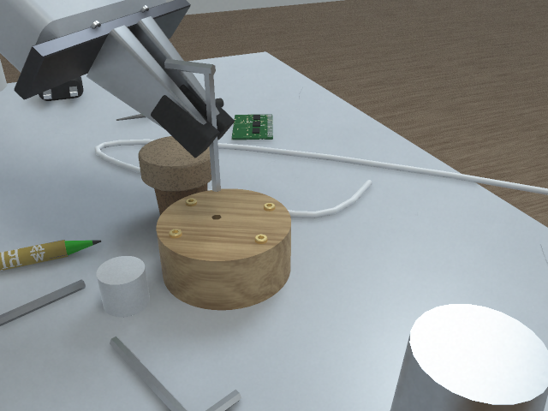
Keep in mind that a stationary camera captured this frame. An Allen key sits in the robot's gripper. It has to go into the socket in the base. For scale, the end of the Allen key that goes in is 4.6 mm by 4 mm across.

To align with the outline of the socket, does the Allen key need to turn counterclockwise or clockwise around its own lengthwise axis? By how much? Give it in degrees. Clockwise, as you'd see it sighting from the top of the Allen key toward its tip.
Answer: Unclear from this view: somewhere between 12 deg clockwise and 35 deg counterclockwise. A closer look or another angle would help.

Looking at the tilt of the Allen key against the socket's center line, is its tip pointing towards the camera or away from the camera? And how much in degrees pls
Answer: 0 deg

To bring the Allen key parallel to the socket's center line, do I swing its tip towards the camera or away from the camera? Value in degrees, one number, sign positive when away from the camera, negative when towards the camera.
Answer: 0

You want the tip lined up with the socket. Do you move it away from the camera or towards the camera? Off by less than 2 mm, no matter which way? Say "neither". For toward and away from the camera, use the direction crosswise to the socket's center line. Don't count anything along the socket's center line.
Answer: neither

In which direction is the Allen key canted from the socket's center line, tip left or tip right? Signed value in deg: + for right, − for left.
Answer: 0

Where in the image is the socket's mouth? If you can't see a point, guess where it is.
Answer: [216, 217]

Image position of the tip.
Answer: [216, 190]

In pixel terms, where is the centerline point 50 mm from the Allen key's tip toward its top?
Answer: [209, 87]

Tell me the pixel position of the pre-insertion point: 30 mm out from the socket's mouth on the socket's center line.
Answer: [212, 162]

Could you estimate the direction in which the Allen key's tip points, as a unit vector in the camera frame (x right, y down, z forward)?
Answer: [0.01, 0.86, 0.51]

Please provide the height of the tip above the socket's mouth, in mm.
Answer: 15.8 mm

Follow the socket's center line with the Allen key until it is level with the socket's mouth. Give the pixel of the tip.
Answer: [218, 218]
